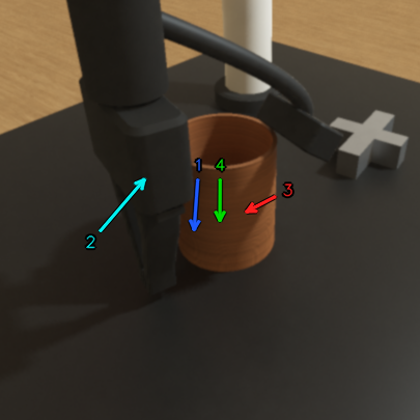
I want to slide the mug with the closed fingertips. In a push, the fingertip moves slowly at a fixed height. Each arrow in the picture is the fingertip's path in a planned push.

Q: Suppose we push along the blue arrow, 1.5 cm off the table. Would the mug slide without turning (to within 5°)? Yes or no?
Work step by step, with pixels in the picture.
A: The push goes from (197, 179) to (194, 229).
In the picture, it goes mostly down.
The center of mass is at (218, 200). Projected to the push's height, it's at (219, 226).
The push's line passes left of the center of mass.
Pushing down, left of the center of mass, turns it counterclockwise.
Answer: No
